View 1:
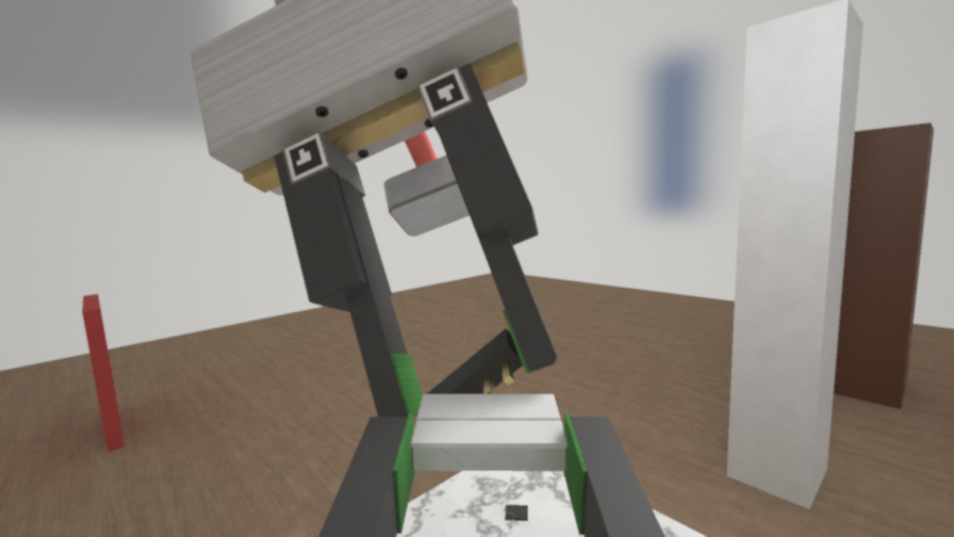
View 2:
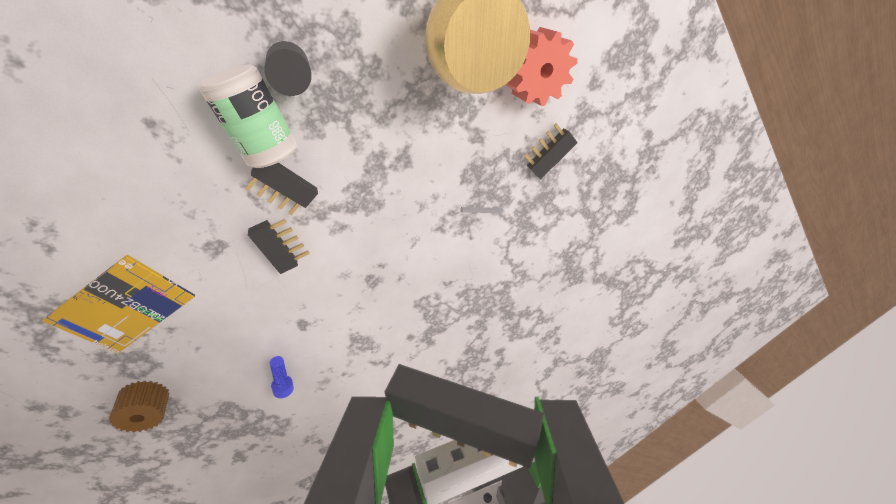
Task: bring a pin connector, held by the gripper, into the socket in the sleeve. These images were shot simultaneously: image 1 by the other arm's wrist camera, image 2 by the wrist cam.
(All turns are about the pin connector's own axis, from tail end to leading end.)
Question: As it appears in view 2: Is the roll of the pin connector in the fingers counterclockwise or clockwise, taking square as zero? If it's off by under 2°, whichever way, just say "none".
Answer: clockwise
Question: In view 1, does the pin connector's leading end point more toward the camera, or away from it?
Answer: toward
